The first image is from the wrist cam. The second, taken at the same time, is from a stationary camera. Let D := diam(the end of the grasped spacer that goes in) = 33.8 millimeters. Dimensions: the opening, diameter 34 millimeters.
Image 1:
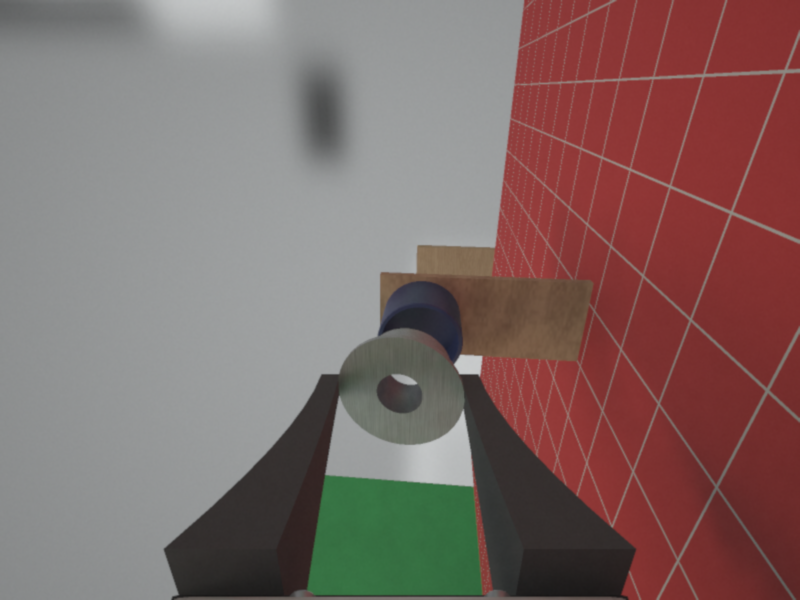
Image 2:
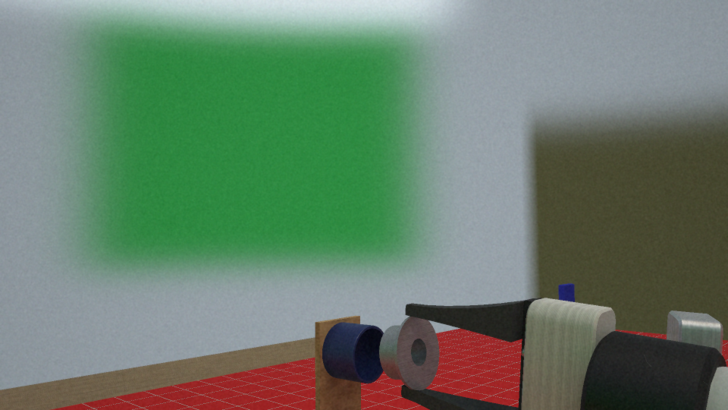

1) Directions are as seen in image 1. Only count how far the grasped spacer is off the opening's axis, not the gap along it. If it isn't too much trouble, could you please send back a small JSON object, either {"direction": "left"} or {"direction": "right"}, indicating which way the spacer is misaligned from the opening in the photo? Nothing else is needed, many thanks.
{"direction": "left"}

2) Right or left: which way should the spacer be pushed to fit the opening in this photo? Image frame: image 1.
It should be pushed to the right.

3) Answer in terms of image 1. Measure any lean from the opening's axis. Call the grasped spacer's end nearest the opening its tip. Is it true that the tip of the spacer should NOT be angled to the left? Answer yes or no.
no

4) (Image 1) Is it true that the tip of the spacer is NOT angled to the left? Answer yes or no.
yes
